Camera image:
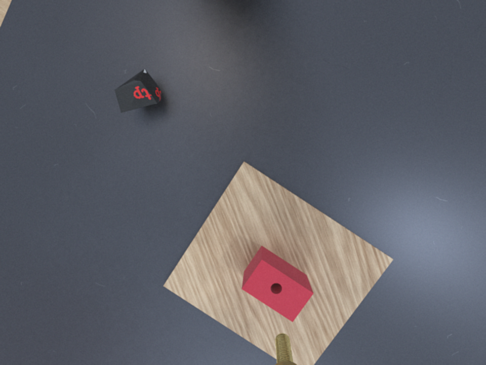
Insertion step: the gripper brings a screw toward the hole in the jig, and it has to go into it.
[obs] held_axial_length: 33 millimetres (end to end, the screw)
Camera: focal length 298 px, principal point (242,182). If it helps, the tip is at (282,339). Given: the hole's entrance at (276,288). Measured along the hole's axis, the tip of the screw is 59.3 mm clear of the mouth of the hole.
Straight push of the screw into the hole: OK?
Yes. It's lined up and straight, so push it straight in.

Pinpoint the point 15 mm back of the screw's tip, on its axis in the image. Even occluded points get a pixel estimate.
(284,358)

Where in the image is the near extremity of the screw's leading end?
(281,332)

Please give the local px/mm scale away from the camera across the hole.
1.3

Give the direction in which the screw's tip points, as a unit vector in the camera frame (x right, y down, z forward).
[0.06, -0.11, 0.99]

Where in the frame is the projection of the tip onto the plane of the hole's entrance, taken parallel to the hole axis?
(276,288)

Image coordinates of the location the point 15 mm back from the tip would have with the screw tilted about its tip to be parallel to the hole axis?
(284,358)

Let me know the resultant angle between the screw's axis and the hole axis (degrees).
0°
